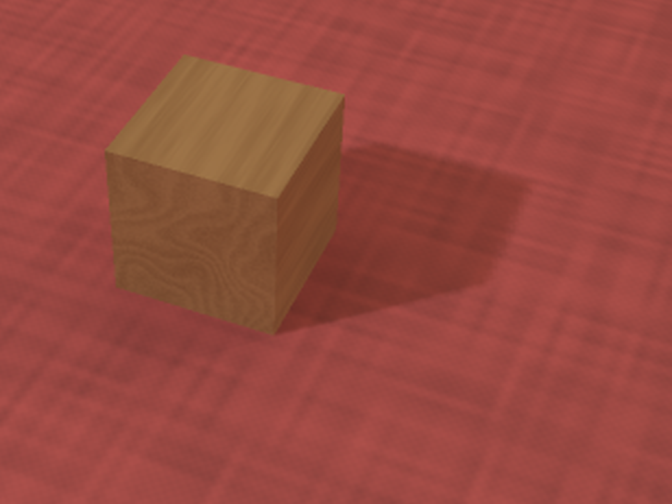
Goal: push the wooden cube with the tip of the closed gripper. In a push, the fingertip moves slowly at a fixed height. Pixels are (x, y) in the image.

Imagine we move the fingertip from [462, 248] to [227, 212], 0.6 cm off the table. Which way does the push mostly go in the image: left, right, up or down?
left

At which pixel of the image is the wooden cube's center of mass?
[228, 192]

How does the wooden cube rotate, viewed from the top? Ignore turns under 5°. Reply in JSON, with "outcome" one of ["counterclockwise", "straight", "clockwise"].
{"outcome": "counterclockwise"}
